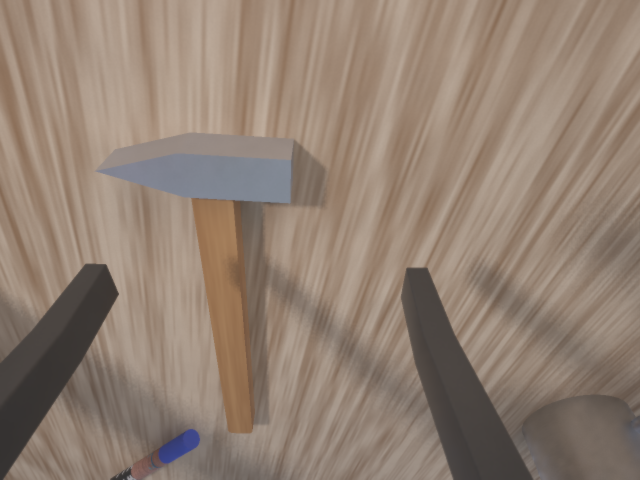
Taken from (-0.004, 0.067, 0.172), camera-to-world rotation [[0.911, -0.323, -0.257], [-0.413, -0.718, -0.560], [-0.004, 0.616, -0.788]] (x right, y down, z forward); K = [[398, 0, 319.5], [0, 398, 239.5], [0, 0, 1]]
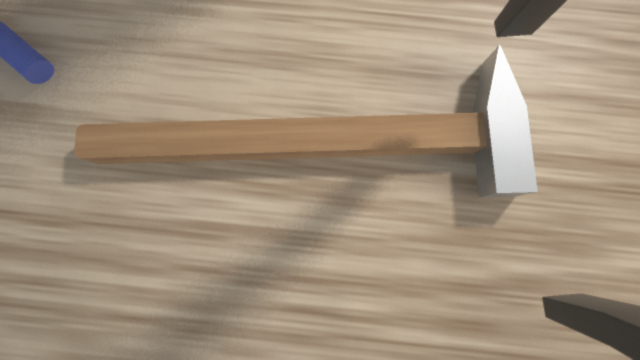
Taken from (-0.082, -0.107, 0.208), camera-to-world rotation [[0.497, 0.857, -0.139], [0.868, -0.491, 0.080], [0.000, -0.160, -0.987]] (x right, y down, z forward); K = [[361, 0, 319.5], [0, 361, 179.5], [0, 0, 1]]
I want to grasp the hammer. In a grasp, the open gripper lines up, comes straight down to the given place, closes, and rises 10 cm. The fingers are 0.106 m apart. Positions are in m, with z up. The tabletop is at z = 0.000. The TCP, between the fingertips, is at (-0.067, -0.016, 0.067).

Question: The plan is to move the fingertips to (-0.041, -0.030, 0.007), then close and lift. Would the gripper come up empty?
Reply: Yes.

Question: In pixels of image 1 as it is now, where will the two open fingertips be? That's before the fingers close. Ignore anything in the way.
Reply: (225, 197) and (442, 200)
